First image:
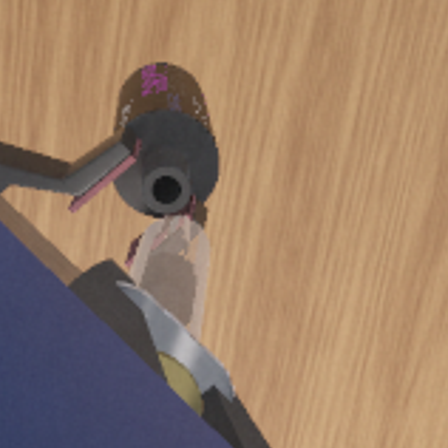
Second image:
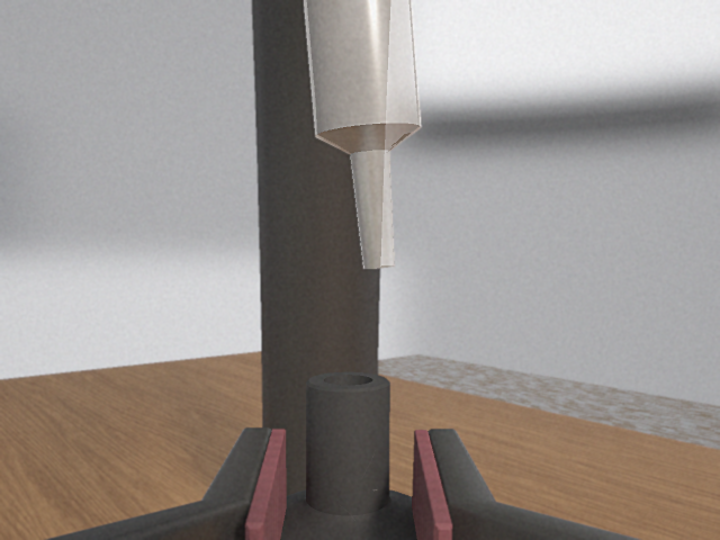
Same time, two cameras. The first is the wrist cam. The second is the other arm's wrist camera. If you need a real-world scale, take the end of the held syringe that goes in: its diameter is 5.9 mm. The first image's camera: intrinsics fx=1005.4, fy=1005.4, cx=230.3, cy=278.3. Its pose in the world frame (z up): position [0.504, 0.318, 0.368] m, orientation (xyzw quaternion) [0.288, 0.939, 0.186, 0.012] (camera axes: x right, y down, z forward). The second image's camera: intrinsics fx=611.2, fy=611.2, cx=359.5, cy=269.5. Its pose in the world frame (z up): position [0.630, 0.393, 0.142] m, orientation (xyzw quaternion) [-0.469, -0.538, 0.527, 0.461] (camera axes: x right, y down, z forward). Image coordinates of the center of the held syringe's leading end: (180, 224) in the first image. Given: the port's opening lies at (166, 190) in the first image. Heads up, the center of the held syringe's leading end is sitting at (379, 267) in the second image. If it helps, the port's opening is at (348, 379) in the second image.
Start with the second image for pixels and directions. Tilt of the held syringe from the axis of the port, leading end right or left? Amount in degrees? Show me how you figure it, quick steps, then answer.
Leading end at (379, 267)
30 mm back along its center line: (362, 63)
If it were straight, that would be at (380, 66)
The difference has a component of 17.5 px left
At about 6.76 px/mm, that's 17.5 / 6.76 = 2.6 mm
Its rear end leans asin(2.6 / 30) = 5° that way, so its leading end points right
=> right, 5°
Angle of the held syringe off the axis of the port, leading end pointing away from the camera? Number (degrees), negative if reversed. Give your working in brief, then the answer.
Leading end at (379, 267)
30 mm back along its center line: (362, 63)
If it were straight, that would be at (380, 66)
The difference has a component of 3.2 px towards the camera
At about 2.05 px/mm, that's 3.2 / 2.05 = 1.6 mm
Its rear end leans asin(1.6 / 30) = 3° that way, so its leading end points away from the camera
=> 3
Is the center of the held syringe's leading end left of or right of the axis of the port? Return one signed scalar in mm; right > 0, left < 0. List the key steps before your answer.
Leading end at (379, 267), port at (348, 379)
Gap along the axis ≈ 17.1 mm
Pushed straight in, it lands at (378, 379)
Its miss has a component of 30.3 px right
Scale that way ≈ 6.6 px/mm
Offset = 30.3 / 6.6 = 4.6 mm
=> 4.6
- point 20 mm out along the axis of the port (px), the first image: (167, 214)
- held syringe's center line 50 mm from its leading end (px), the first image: (163, 299)
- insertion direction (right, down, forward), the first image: [-0.08, -0.37, 0.93]
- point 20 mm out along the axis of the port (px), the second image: (348, 247)
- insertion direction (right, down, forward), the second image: [0.00, 1.00, 0.03]
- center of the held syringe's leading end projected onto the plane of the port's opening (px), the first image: (178, 202)
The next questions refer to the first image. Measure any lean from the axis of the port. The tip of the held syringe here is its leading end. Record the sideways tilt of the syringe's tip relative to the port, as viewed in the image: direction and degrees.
Right, 5°
